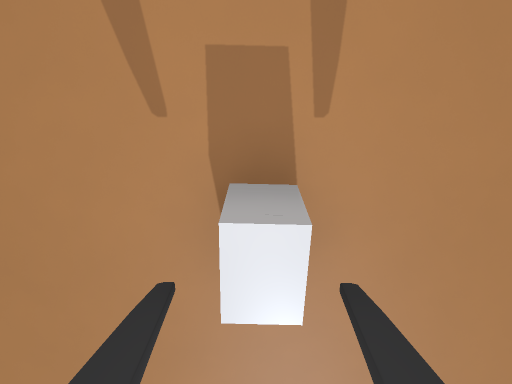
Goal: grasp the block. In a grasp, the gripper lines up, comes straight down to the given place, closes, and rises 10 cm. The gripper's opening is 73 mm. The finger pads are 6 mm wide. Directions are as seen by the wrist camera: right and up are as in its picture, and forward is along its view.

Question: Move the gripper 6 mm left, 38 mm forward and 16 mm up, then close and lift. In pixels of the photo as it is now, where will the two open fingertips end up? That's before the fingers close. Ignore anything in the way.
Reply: (181, 236) and (310, 237)

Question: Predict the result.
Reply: It's held firmly, and lifts cleanly.

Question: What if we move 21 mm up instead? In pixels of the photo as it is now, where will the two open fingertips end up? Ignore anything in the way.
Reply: (175, 238) and (339, 239)

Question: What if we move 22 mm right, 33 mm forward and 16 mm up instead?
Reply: (231, 237) and (364, 238)
